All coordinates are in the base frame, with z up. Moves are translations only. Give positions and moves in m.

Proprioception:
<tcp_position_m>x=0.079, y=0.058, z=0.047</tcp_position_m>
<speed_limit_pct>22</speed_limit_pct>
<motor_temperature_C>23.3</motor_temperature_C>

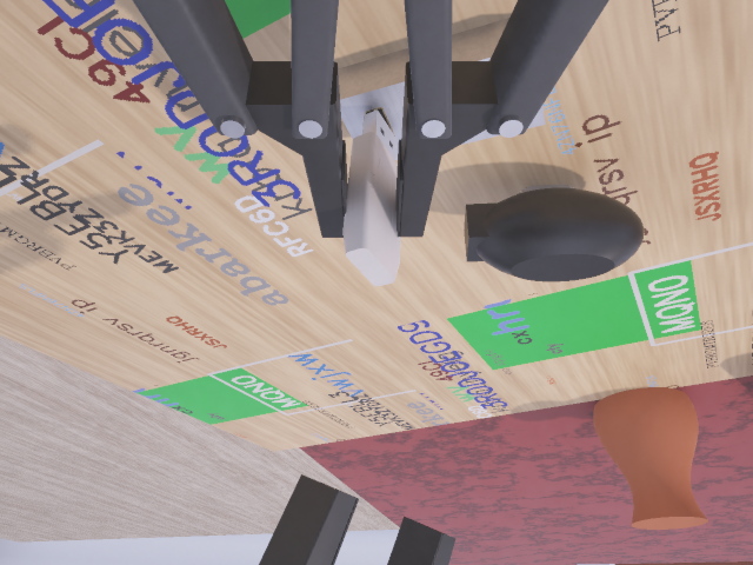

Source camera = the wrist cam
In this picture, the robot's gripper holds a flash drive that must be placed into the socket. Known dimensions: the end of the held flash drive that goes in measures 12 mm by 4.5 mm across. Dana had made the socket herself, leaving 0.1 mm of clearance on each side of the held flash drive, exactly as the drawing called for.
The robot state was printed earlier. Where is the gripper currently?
x=0.079, y=0.058, z=0.047
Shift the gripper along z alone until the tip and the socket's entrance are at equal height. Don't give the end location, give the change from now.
x=0.000, y=0.000, z=-0.002
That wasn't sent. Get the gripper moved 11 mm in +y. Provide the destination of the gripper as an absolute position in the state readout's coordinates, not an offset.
x=0.079, y=0.069, z=0.047
